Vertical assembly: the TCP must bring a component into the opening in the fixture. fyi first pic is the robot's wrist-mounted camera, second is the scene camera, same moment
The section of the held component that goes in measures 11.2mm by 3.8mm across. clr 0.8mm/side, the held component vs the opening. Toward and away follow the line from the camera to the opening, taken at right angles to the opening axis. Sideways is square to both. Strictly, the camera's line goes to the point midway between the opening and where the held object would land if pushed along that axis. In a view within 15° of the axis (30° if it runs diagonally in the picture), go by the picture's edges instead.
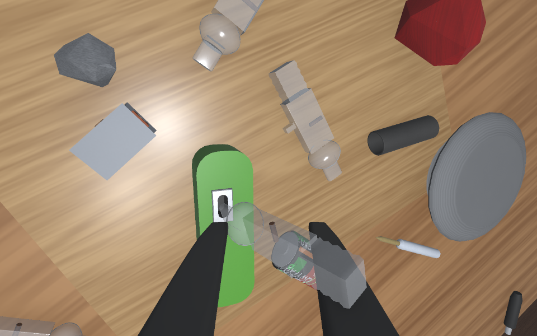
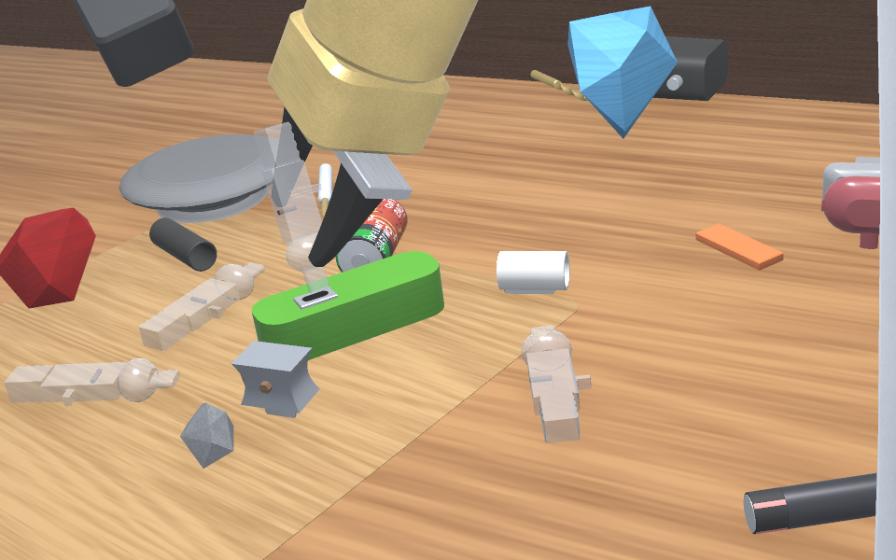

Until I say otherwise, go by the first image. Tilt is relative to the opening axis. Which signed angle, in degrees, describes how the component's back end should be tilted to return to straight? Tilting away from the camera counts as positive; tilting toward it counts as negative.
-10°
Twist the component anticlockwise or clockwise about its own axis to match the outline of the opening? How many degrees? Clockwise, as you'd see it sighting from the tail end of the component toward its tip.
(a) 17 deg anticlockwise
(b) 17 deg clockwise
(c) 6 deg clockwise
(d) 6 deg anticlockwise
b
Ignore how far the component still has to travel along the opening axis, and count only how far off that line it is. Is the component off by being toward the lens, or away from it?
Away from the lens, 2.4 mm.
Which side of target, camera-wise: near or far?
Far.
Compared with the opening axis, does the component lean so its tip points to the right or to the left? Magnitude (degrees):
19 deg left
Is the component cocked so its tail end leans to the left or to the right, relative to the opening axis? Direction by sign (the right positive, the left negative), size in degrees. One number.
19
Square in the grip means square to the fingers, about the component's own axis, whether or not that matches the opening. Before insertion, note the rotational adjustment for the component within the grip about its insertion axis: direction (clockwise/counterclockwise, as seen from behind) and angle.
Clockwise, 17°
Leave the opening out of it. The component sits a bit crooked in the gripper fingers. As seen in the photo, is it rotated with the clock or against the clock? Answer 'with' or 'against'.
against
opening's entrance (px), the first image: (223, 206)
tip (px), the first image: (224, 212)
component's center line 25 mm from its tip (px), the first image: (254, 229)
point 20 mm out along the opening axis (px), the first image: (232, 221)
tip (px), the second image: (319, 289)
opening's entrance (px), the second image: (315, 296)
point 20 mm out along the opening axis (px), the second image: (307, 257)
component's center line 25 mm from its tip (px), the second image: (304, 237)
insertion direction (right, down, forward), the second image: [0.12, 0.88, 0.47]
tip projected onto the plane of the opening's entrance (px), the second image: (320, 294)
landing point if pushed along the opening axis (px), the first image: (223, 211)
